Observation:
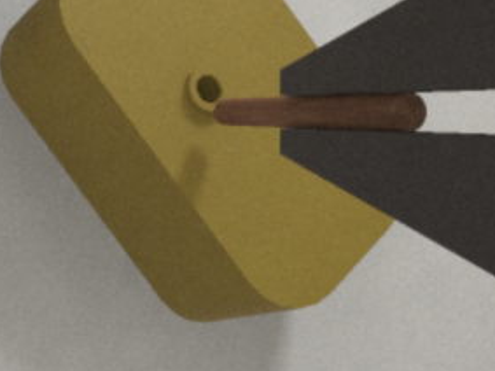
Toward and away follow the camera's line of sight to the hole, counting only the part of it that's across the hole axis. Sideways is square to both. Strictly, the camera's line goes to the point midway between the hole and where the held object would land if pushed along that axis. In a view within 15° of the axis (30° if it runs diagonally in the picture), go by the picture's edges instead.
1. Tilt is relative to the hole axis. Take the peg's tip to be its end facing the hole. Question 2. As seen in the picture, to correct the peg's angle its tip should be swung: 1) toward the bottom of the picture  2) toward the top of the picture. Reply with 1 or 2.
1
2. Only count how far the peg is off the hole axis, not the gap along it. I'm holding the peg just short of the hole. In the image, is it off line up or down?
down
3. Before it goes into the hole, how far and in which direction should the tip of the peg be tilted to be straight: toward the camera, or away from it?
17° toward the camera
